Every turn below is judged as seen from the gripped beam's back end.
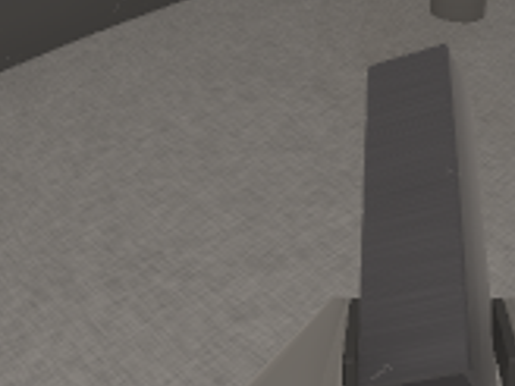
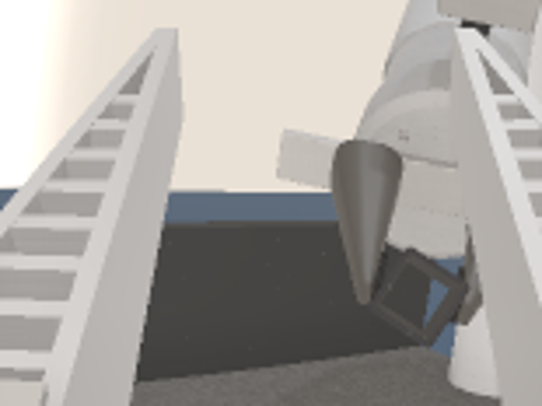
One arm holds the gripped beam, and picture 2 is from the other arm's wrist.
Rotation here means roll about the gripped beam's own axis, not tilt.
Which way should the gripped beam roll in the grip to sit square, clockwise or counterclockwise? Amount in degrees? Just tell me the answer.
Clockwise, 22°
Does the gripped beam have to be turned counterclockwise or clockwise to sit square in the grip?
Clockwise
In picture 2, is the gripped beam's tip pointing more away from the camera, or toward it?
Toward
